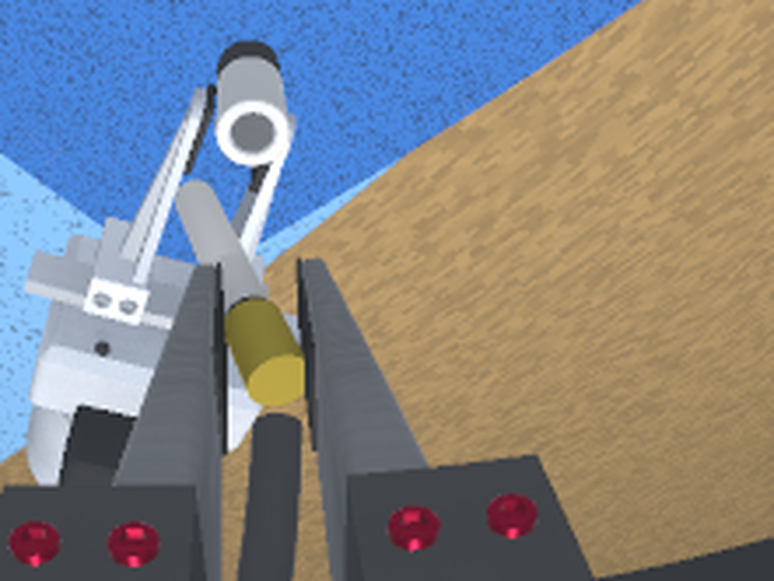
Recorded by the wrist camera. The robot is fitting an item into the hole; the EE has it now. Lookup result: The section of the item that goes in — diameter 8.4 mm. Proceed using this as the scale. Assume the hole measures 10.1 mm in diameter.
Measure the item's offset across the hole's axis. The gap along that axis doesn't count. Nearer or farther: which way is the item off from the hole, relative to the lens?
Farther
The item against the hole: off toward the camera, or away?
away
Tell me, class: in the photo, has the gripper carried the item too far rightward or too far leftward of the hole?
It has carried it too far leftward.
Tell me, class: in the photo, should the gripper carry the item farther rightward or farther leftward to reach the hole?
It should carry it farther rightward.
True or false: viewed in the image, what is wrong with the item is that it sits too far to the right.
False
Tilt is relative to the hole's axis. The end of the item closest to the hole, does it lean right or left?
It leans left.
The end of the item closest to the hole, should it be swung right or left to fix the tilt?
It should be swung right.
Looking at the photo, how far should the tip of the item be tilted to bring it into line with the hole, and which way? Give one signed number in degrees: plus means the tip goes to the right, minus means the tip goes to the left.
14°
